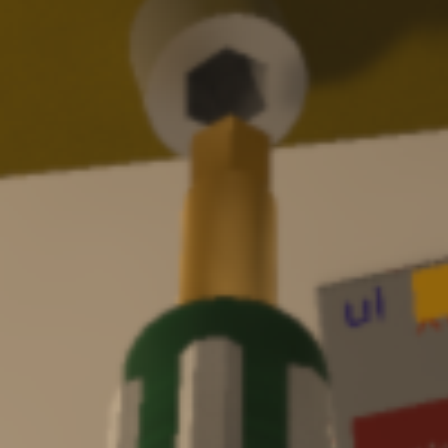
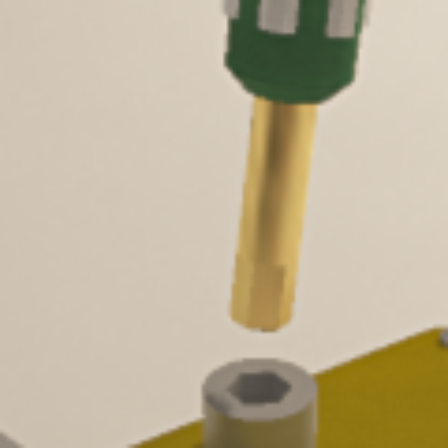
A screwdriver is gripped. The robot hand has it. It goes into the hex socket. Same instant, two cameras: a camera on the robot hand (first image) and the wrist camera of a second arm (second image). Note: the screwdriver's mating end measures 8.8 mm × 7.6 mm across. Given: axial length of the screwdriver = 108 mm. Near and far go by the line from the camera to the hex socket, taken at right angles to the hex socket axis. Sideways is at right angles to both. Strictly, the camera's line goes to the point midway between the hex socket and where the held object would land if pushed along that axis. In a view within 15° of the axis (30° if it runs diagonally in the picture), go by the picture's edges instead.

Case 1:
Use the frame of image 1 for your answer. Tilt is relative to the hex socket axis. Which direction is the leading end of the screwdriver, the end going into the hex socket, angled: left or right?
right

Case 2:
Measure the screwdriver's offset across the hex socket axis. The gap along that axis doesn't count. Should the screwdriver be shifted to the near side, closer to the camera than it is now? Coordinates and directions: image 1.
Yes

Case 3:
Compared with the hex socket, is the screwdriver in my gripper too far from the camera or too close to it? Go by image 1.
It's too far from the camera.

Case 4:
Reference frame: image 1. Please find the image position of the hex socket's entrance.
(226, 91)

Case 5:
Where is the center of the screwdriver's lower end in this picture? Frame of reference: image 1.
(231, 151)

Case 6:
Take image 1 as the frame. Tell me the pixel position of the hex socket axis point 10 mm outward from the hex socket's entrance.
(245, 137)

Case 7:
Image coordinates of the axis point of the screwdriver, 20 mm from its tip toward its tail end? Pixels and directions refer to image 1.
(228, 272)

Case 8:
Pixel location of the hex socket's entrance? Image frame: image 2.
(259, 388)

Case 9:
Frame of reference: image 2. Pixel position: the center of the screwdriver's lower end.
(259, 322)

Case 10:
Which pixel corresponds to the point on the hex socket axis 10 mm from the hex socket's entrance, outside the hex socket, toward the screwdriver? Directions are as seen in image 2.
(258, 327)

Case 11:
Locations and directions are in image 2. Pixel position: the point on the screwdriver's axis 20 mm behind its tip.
(276, 185)

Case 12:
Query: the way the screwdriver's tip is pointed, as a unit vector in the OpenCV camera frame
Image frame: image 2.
[-0.14, 0.92, 0.36]

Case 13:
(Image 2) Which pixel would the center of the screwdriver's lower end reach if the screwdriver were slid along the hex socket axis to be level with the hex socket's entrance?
(260, 380)

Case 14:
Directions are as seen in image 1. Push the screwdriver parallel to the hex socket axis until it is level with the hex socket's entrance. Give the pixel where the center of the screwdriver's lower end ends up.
(213, 107)
